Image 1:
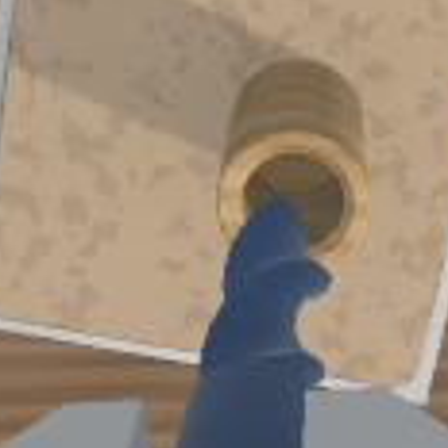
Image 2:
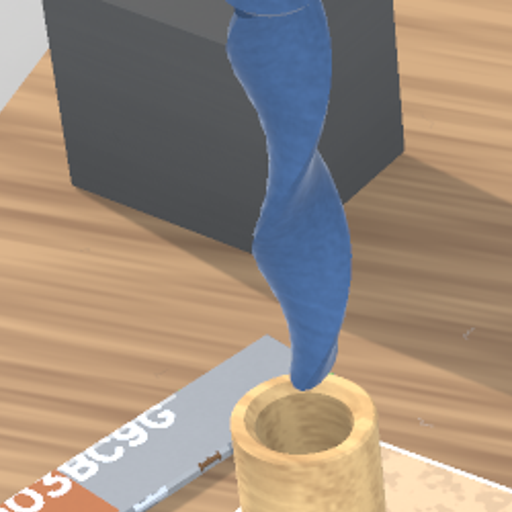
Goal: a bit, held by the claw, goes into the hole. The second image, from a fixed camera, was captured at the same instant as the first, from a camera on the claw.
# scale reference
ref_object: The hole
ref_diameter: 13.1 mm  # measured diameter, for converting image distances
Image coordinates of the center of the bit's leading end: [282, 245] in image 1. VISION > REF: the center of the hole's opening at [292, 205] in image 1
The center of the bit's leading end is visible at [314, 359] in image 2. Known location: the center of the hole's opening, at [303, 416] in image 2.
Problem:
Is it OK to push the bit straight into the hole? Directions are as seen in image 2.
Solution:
Not yet. Swing the bit's back end 4° away from the camera, pivoting on its leading end. Shift the bit 2 mm left and 2 mm toward the camera. Then guide it straight in.
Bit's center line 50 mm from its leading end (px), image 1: [259, 385]
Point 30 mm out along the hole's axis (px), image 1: [288, 287]
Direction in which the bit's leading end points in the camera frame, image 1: [0.10, -0.33, 0.94]
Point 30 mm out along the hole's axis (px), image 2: [283, 232]
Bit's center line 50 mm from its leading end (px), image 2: [279, 49]
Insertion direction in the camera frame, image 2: [-0.02, 0.71, 0.70]
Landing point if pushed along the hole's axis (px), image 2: [319, 405]
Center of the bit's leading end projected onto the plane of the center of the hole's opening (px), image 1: [284, 225]
